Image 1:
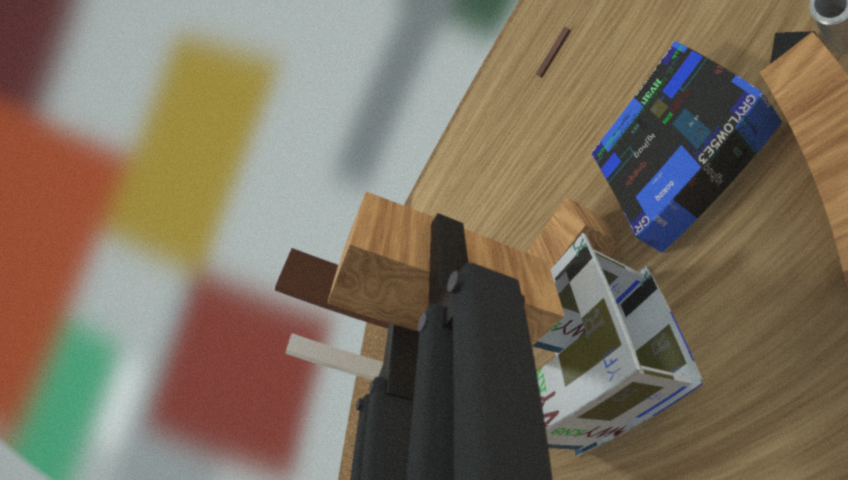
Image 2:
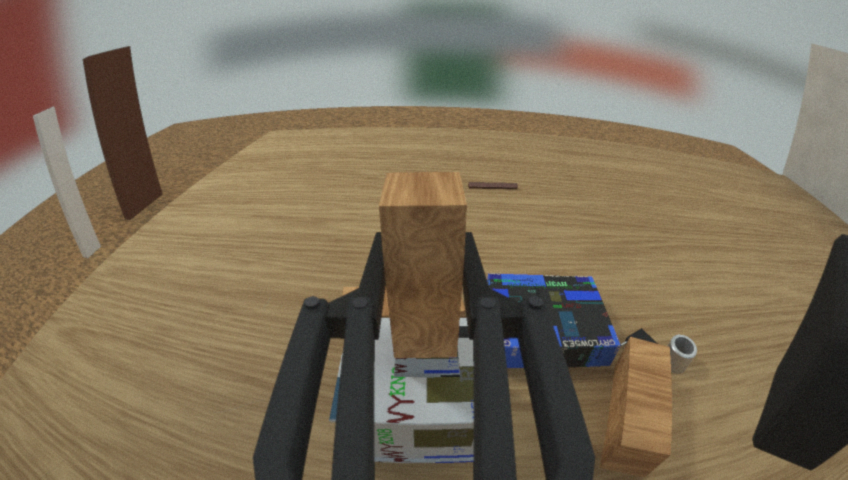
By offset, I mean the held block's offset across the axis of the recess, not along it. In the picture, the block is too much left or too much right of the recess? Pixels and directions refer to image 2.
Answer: Too much left
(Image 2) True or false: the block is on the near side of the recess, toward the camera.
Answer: False
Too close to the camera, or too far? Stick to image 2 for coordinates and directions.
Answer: Too far.
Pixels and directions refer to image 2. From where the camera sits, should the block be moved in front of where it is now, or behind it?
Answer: in front
